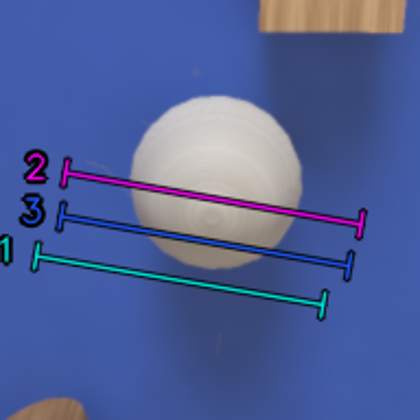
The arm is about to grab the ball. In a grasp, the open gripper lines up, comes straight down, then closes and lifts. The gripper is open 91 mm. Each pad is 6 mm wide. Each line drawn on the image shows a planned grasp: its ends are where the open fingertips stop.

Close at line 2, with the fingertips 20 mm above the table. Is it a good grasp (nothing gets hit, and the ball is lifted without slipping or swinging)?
Yes.
